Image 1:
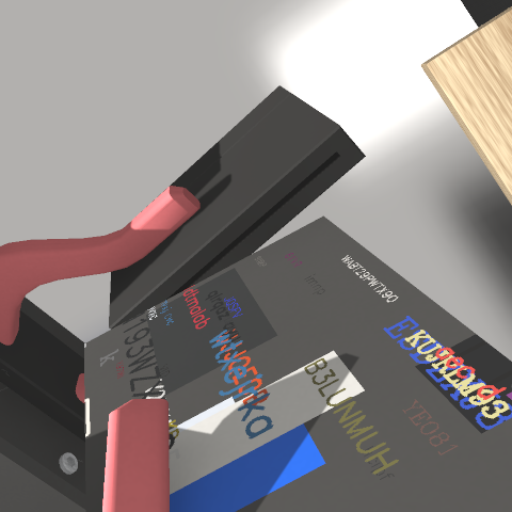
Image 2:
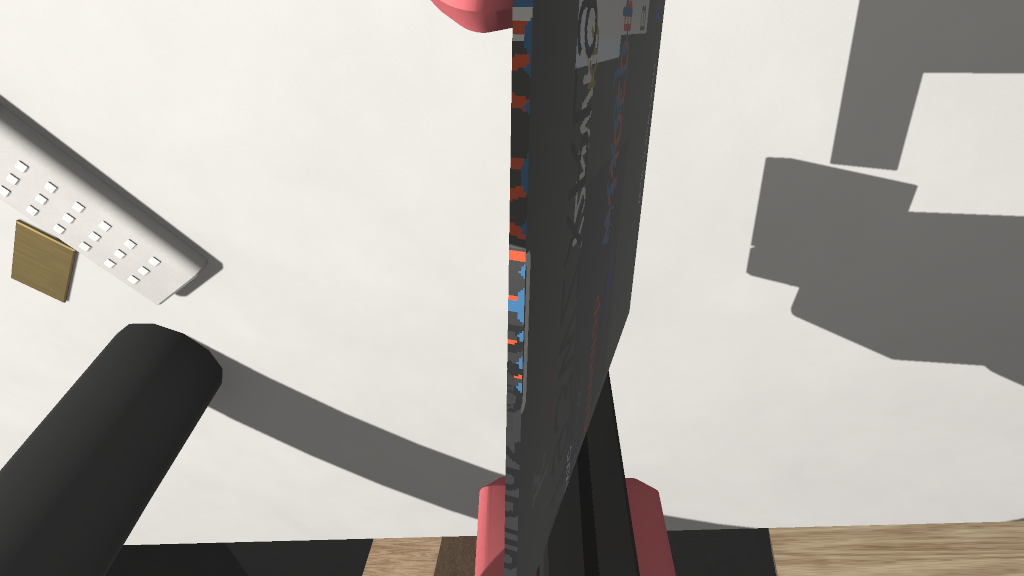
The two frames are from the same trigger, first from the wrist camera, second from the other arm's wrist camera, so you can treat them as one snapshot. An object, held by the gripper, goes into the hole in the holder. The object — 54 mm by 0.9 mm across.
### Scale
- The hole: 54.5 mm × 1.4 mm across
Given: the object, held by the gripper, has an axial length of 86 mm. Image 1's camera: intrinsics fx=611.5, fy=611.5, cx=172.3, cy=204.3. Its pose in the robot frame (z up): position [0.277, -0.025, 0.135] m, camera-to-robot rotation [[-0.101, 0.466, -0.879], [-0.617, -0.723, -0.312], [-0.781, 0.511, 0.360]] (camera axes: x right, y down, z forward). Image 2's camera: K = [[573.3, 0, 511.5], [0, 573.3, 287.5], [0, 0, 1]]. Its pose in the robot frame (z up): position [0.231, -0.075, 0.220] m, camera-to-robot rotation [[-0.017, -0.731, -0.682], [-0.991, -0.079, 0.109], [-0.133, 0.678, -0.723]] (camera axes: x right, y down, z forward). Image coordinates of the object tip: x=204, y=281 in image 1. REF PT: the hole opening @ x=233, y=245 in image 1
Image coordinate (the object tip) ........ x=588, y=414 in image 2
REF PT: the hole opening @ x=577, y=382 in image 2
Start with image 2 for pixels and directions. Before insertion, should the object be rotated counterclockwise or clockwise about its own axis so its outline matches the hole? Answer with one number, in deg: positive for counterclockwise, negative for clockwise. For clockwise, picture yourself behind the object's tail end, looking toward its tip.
16

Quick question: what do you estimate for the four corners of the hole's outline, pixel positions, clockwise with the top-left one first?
x=565, y=281, x=574, y=281, x=600, y=574, x=584, y=573

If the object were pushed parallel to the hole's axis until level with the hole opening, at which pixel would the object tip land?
x=586, y=432

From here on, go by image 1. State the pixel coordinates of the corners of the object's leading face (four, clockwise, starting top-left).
x=90, y=340, x=317, y=218, x=318, y=222, x=92, y=343

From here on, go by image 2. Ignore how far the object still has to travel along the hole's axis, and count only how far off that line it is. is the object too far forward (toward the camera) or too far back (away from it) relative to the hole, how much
too far forward, 9 mm

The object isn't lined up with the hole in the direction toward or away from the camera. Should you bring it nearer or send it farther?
Farther

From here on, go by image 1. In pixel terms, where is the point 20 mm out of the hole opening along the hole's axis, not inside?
x=252, y=293

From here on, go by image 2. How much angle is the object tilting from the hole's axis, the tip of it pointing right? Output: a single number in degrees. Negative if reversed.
1

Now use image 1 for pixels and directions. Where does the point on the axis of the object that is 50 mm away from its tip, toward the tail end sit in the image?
x=283, y=443

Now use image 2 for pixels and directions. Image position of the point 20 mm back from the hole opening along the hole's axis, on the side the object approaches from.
x=590, y=241

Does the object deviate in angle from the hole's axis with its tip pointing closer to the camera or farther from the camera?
Closer

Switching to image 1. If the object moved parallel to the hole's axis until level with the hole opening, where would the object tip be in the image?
x=202, y=275

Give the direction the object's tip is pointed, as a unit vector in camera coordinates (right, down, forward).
[-0.14, -0.27, 0.95]

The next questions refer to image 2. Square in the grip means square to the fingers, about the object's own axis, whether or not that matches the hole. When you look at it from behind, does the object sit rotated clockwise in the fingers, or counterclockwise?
counterclockwise

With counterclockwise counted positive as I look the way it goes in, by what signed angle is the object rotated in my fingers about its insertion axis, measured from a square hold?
26°

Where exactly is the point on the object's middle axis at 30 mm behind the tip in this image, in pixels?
x=612, y=146

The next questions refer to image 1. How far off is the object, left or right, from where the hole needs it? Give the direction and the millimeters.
8 mm left

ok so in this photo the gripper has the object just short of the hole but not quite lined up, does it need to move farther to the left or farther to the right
farther to the right
